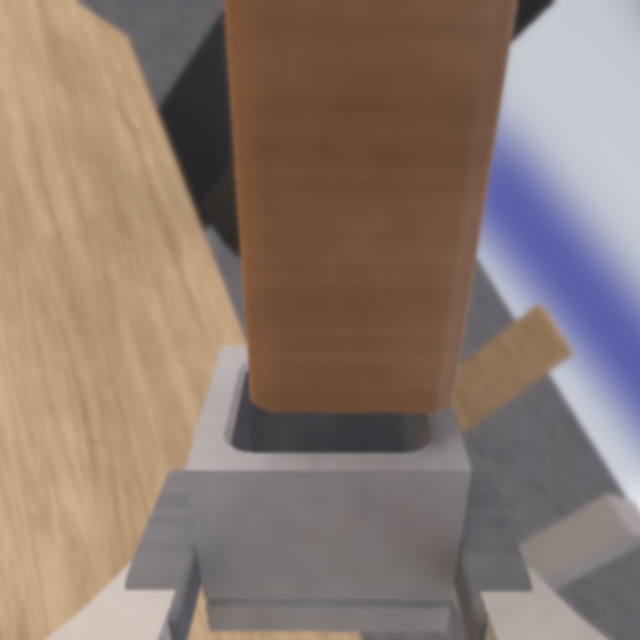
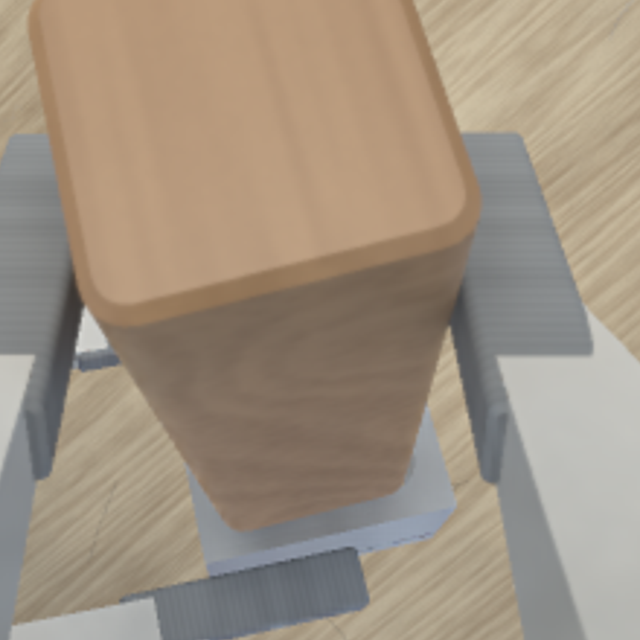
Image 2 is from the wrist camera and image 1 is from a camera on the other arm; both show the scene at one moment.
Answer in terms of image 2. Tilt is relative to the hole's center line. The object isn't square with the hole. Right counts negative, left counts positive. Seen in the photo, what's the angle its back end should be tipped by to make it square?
-3°
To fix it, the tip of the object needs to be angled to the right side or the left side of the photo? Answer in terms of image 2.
It needs to be angled to the left side.
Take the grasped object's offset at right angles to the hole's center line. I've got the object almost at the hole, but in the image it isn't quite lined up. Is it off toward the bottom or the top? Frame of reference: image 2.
bottom
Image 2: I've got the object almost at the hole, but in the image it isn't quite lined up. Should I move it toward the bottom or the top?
top
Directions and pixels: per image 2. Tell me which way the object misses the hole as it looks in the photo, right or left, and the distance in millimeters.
Left, 1.1 millimeters
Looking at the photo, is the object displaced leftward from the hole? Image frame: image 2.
Yes
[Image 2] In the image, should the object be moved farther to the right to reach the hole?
Yes
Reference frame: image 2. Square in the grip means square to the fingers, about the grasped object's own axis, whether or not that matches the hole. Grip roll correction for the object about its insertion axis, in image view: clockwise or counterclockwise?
clockwise
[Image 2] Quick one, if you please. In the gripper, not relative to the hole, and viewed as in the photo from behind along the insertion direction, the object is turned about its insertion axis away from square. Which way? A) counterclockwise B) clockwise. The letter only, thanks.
A
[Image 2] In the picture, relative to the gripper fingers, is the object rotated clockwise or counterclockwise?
It's rotated counterclockwise.
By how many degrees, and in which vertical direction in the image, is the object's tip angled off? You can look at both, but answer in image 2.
2° up
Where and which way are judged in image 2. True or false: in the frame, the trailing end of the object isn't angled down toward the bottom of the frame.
False
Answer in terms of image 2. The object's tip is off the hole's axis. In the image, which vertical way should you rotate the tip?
Down
